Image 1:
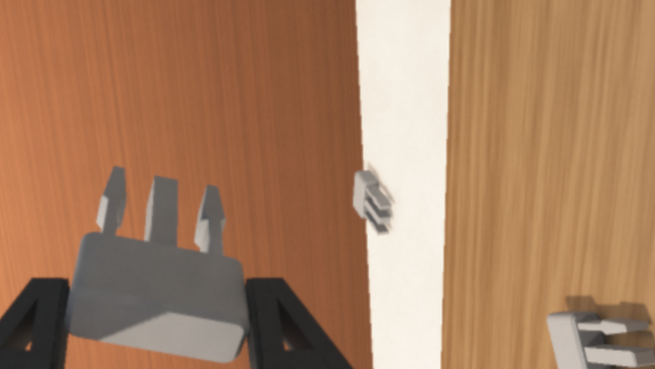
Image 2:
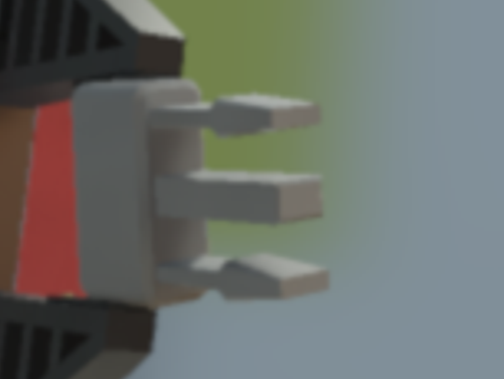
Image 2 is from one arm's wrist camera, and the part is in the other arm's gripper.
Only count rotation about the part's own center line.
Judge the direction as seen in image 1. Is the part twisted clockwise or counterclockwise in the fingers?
Clockwise
